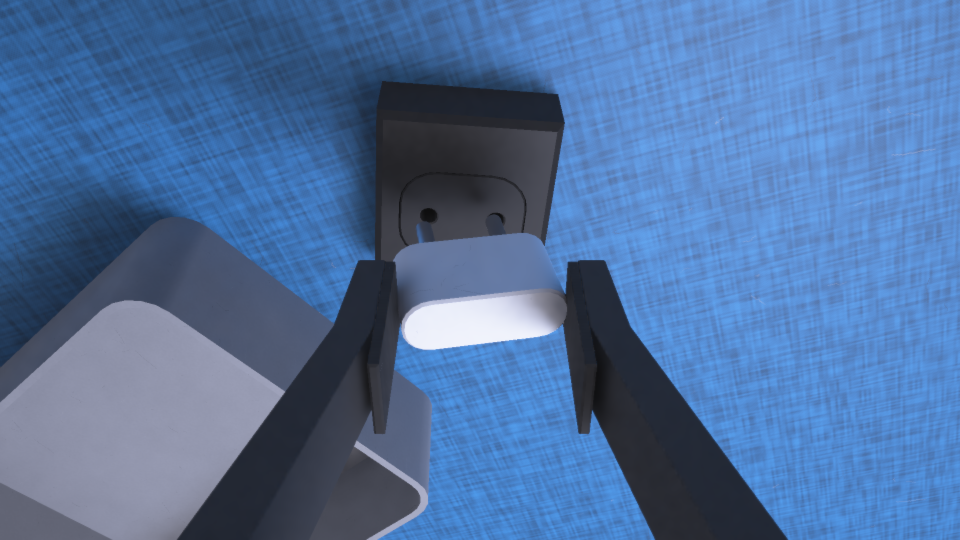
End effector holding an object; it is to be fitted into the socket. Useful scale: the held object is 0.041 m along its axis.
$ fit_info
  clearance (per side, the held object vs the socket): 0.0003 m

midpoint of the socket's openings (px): (462, 218)
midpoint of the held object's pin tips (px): (458, 223)
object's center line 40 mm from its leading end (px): (486, 317)
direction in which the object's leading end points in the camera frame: [-0.18, -0.59, 0.79]
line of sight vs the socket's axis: 33°
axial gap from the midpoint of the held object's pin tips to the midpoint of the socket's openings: 8.2 mm
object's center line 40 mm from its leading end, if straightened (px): (457, 318)

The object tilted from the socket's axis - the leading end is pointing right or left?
left

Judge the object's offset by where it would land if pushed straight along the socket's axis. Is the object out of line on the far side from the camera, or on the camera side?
On the camera side, 3.5 mm.

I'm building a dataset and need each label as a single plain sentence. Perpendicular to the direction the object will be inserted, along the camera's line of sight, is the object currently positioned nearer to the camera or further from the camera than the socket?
It is positioned nearer to the camera.

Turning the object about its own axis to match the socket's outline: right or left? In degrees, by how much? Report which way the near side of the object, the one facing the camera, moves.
right, 5°

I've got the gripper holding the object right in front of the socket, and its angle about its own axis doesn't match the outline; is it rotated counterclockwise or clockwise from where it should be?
It's rotated 5° counterclockwise from where it should be.

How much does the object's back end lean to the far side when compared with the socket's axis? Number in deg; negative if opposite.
0

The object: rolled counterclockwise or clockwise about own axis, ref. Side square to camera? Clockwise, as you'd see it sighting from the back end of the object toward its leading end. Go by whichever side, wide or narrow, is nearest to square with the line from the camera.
clockwise
